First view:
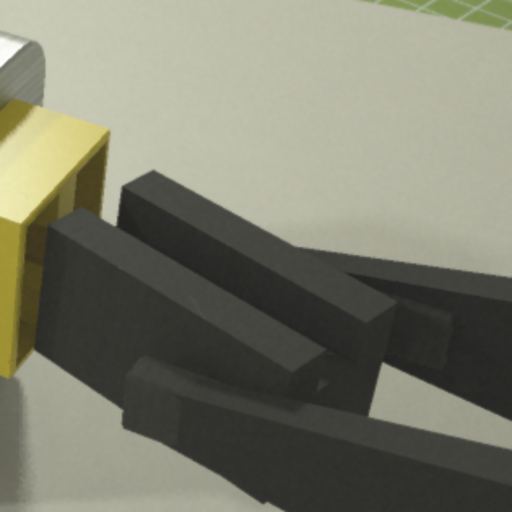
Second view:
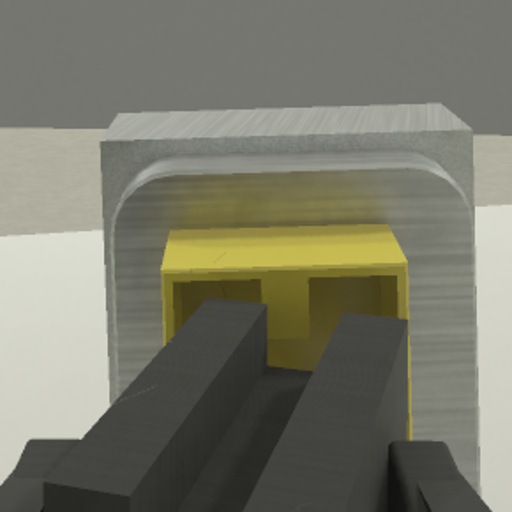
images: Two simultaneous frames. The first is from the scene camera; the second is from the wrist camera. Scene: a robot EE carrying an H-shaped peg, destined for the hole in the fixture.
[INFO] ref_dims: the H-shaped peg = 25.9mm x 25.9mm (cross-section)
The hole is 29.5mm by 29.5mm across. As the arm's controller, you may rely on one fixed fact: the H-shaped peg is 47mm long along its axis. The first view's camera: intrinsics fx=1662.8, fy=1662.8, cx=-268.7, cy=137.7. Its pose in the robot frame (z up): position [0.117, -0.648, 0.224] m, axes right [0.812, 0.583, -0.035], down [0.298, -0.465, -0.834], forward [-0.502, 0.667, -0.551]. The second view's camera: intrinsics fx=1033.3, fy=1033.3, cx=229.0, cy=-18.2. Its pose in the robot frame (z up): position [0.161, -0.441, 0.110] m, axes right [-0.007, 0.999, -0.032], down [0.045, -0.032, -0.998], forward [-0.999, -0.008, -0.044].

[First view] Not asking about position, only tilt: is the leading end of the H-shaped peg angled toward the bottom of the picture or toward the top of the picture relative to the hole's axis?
up
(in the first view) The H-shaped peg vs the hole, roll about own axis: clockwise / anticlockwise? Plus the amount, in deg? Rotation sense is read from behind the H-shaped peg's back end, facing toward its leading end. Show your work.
Across its leading end, its midline runs from [85, 320] to [101, 196]
Matched to the hole, that would run from [87, 318] to [100, 197]
So it's rolled about 2° clockwise
So: clockwise, 2°
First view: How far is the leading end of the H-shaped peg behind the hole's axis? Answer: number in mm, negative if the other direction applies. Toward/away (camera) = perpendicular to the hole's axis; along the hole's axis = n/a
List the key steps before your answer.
The first view: leading end at [93, 259], hole at [61, 253]
The second view: leading end at [304, 408], hole at [288, 388]
Let g be the gap along the axis, d the offset away from the first view's camera, and s the offset downward in the first view
s ≈ -0.9 mm
In the first view it looks 5.3 mm out along the axis: 0.95 g + 0.31 d = 5.3
In the second view it looks 1.8 mm across the axis (right is positive): 0.72 d - 0.69 s = 1.8
Solving: g = 5.0 mm, d = 1.6 mm
So: 1.6
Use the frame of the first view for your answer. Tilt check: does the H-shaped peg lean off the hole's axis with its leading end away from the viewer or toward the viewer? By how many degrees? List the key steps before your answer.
If it were straight, the H-shaped peg would be seen about 73° from end-on
It's seen about 61° from end-on
Its back end leans 73 - 61 = 12° toward the viewer, so its leading end points away from the viewer
So: away, 12°
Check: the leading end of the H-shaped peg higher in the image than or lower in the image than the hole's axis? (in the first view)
higher
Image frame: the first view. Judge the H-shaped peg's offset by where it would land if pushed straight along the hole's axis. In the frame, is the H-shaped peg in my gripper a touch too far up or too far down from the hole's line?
up
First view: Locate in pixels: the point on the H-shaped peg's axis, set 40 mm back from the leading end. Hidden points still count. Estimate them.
[292, 380]
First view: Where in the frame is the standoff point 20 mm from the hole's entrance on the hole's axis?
[173, 294]
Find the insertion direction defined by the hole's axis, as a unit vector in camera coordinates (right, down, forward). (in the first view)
[-0.81, -0.30, 0.50]
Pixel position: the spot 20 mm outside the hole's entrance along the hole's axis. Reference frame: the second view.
[297, 466]
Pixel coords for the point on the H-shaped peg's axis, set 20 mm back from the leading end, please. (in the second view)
[264, 490]
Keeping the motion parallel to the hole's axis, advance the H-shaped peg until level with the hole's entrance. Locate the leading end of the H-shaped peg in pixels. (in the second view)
[302, 390]
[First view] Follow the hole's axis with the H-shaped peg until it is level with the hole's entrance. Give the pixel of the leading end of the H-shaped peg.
[66, 249]
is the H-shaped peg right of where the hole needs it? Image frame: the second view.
yes
